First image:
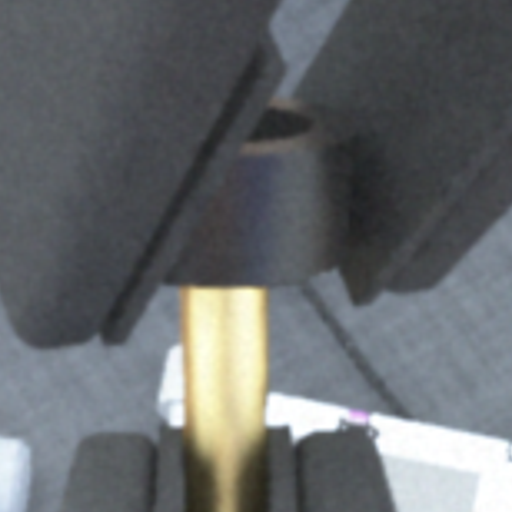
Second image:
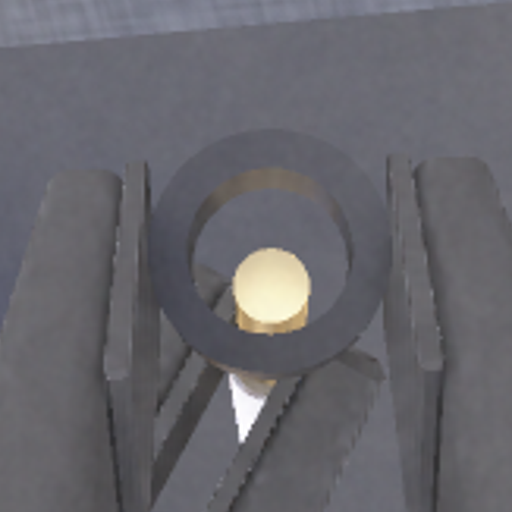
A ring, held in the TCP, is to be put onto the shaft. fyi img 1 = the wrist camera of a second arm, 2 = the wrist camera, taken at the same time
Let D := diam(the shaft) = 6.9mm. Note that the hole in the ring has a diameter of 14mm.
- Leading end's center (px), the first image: [213, 249]
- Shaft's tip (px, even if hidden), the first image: [224, 269]
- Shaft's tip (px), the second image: [271, 285]
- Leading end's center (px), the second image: [270, 265]
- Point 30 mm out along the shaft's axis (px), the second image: [268, 188]
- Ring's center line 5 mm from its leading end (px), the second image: [270, 258]
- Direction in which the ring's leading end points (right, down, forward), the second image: [0.04, 0.03, 1.00]
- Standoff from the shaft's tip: 1.3 mm
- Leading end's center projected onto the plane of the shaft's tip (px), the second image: [270, 269]
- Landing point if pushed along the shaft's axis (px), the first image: [213, 266]
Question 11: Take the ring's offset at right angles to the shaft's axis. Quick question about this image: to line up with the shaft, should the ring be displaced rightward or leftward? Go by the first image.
It should be displaced rightward.
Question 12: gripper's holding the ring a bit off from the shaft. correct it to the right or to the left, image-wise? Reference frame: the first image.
to the right
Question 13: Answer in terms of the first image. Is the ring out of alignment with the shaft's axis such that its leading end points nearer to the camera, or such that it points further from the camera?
Further
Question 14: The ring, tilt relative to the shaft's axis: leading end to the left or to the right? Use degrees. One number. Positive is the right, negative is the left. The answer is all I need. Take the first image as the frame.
-3
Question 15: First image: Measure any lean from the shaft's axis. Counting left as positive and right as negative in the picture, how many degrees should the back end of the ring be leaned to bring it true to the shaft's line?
3°
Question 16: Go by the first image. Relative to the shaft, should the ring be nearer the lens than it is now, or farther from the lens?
Nearer
